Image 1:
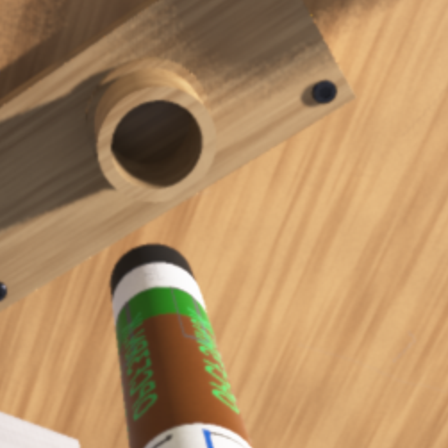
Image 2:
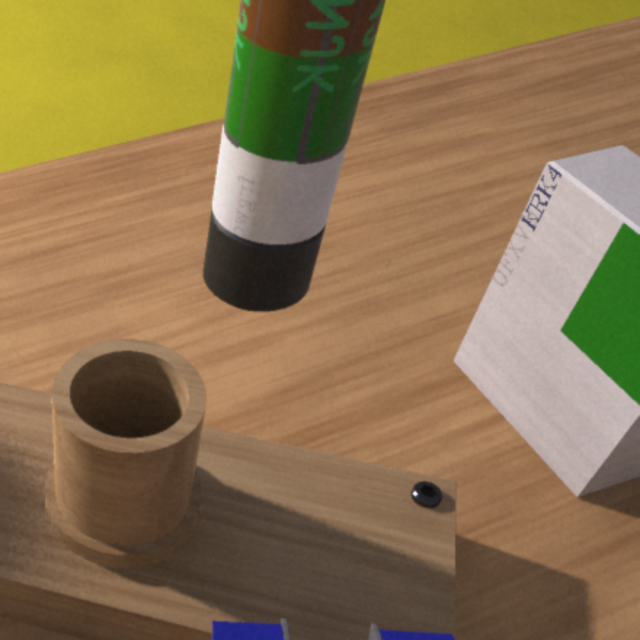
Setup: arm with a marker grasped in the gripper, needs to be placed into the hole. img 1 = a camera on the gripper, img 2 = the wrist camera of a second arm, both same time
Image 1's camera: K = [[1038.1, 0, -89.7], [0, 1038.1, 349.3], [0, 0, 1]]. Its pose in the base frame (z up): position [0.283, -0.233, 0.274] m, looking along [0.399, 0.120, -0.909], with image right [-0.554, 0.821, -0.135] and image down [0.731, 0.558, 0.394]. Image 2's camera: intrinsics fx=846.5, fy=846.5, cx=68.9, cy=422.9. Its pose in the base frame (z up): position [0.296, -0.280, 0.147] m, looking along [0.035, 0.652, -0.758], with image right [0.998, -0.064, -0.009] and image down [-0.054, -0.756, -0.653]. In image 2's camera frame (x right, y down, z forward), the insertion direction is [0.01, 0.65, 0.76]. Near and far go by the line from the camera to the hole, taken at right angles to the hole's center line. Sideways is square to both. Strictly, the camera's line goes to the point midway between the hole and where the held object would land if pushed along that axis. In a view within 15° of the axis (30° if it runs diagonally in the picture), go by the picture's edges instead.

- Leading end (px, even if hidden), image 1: [150, 280]
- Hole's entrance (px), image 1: [156, 145]
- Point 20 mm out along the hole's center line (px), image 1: [164, 167]
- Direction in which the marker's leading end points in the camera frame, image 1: [0.13, -0.39, 0.91]
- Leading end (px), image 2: [255, 280]
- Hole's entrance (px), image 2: [129, 392]
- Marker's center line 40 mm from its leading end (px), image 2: [302, 45]
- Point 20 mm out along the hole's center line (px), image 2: [135, 298]
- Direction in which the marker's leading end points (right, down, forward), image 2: [0.01, 0.65, 0.76]
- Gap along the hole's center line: 8 mm
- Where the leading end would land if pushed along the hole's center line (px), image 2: [247, 318]
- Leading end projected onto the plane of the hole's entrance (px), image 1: [148, 268]
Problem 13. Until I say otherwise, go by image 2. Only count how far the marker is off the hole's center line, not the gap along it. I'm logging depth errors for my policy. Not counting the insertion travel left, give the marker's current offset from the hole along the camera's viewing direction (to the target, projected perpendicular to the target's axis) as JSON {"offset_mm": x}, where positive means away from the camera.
{"offset_mm": 21}
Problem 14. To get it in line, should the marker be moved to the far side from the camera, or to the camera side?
To the camera side, 21 mm.
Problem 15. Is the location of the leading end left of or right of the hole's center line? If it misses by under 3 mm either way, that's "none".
Right
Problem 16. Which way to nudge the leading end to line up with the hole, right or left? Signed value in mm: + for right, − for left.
-18
